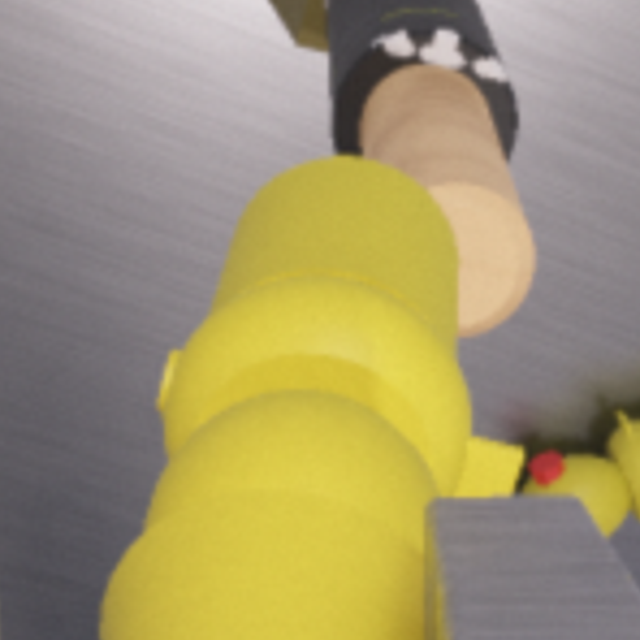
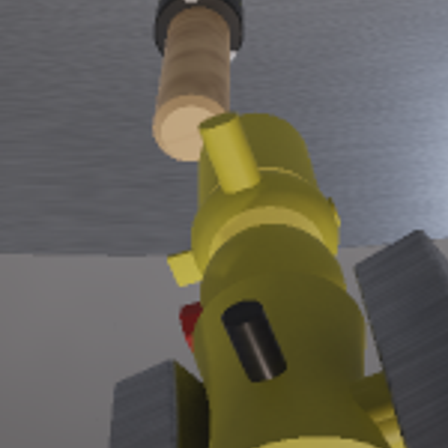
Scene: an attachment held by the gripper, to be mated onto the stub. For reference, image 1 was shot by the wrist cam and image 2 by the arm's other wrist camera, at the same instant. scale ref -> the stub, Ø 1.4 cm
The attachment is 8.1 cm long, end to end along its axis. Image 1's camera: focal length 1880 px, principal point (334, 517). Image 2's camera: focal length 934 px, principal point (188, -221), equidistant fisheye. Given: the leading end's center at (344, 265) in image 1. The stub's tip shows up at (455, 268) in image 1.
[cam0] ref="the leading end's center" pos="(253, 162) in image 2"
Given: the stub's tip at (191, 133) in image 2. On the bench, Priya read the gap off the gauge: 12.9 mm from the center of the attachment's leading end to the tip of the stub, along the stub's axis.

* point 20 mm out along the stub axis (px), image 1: (473, 353)
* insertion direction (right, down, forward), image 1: [-0.01, -0.44, 0.90]
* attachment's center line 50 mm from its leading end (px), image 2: (277, 329)
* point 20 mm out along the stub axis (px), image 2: (187, 191)
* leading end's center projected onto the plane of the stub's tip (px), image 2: (251, 126)
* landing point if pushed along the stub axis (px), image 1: (342, 215)
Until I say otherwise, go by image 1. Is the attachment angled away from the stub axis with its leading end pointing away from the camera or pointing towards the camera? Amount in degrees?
towards, 4°
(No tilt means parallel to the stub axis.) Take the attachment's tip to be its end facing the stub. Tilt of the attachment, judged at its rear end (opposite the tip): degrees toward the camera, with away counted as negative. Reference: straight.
-4°
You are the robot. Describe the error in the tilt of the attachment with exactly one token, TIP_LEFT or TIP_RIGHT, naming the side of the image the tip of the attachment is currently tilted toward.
TIP_RIGHT
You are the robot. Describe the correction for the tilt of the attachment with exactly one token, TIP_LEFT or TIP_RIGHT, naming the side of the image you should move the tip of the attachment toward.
TIP_LEFT
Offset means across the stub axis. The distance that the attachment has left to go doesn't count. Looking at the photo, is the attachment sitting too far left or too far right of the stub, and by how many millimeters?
Too far left, 8.9 mm
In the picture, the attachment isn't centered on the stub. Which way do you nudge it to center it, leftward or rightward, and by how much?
Rightward, 8.9 mm
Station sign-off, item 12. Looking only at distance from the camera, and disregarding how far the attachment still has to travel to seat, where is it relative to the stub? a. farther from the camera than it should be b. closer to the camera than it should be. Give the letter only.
b
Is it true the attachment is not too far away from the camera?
Yes
